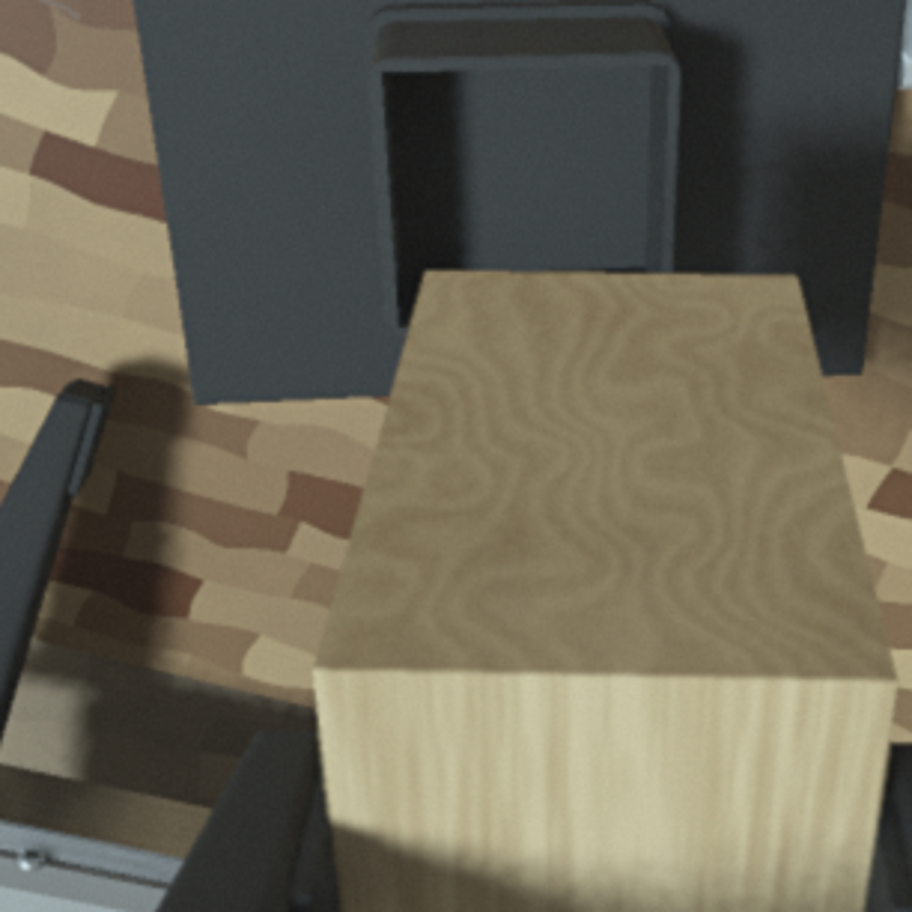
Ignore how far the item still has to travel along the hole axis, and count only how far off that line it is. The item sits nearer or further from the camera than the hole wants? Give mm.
Further, 3.8 mm.
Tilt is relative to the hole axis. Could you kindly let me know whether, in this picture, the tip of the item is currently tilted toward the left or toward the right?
The tip is tilted toward the right.
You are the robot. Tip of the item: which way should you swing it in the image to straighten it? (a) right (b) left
b
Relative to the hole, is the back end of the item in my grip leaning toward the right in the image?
No
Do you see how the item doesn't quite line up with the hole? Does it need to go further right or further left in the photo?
It needs to go further left.
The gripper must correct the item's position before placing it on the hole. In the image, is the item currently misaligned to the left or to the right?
To the right
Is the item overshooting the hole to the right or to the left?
right
